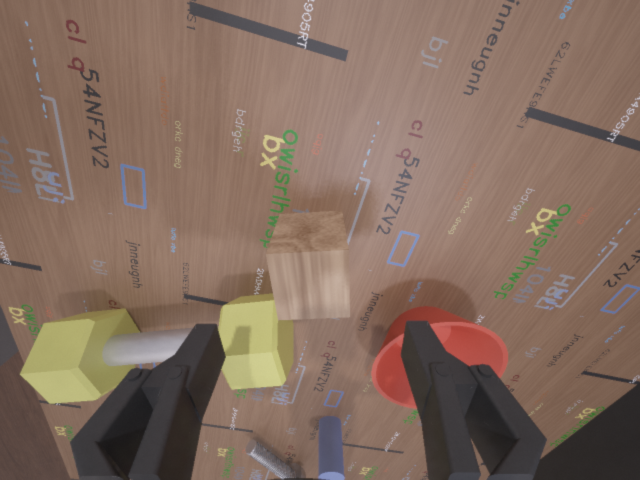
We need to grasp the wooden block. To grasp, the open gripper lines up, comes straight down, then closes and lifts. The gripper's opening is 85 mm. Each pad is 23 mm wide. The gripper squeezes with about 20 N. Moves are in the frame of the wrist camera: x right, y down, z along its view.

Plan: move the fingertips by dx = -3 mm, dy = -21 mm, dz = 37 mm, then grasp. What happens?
It's held firmly, and lifts cleanly.

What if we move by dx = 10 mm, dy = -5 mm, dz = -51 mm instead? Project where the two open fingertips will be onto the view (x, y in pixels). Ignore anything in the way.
[191, 391] and [496, 388]

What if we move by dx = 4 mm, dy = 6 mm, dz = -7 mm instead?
[224, 360] and [417, 358]
